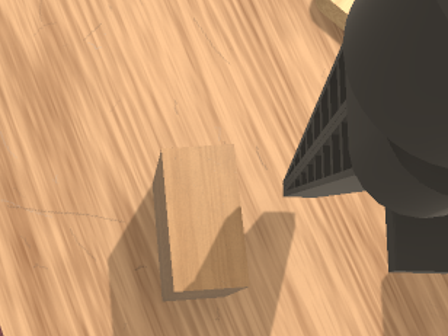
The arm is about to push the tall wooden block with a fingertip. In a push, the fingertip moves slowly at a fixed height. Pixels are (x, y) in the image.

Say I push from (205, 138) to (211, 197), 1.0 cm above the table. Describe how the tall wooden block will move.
It slides, and turns clockwise by about 10° (seen from above).
